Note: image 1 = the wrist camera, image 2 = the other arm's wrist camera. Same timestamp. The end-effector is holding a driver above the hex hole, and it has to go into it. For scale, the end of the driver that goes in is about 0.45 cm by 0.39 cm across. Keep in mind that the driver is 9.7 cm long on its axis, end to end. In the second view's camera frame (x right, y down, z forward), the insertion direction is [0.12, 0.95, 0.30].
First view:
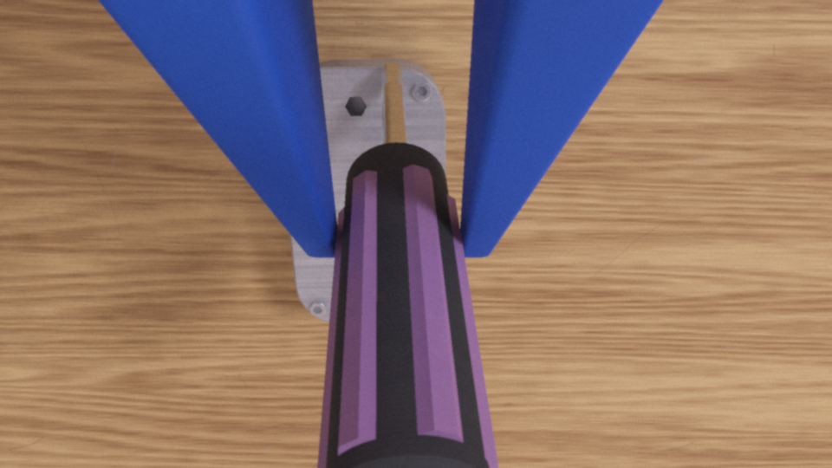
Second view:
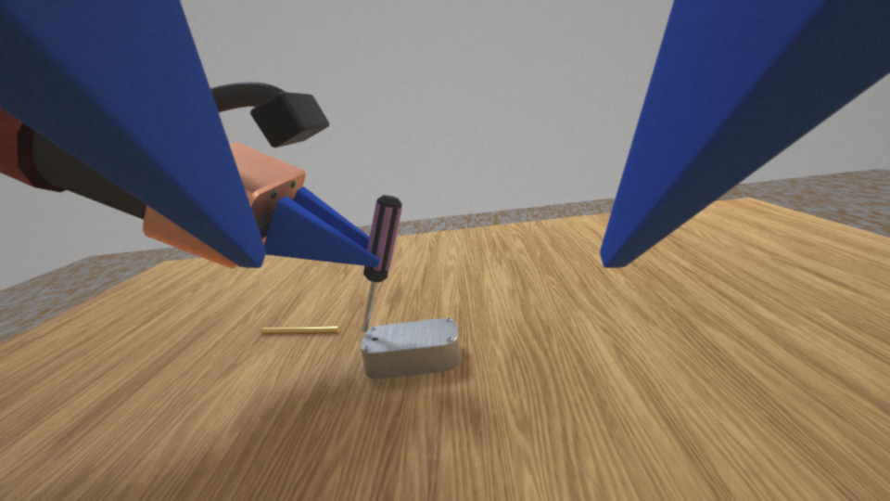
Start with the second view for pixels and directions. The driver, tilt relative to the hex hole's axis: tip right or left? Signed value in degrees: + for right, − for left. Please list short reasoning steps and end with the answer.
Tip at (364, 331)
50 mm back along its center line: (377, 265)
If it were straight, that would be at (351, 264)
The difference has a component of 25.4 px right
At about 1.52 px/mm, that's 25.4 / 1.52 = 16.7 mm
Its back end leans asin(16.7 / 50) = 20° that way, so its tip points left
Answer: -20
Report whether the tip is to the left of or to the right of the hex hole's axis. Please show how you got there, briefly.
Tip at (364, 331), hex hole at (374, 339)
Gap along the axis ≈ 2.6 mm
Pushed straight in, it lands at (365, 334)
Its miss has a component of 8.6 px left
Scale that way ≈ 1.47 px/mm
Offset = 8.6 / 1.47 = 5.9 mm
Answer: left
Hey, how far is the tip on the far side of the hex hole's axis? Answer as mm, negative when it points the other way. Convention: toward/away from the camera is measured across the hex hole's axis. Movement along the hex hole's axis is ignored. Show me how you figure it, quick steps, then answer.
Tip at (364, 331), hex hole at (374, 339)
Gap along the axis ≈ 2.6 mm
Pushed straight in, it lands at (365, 334)
Its miss has a component of 6.8 px to the far side
Scale that way ≈ 0.66 px/mm
Offset = 6.8 / 0.66 = 10.3 mm
Answer: 10.3
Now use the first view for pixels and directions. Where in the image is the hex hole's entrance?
(355, 106)
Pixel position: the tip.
(391, 69)
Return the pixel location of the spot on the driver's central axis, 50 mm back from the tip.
(397, 214)
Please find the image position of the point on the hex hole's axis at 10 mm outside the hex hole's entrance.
(352, 114)
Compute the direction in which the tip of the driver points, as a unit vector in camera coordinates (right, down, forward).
[-0.05, -0.66, 0.75]
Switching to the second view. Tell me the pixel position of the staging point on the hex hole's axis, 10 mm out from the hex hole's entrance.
(372, 326)
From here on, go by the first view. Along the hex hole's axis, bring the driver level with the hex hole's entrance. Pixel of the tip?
(392, 68)
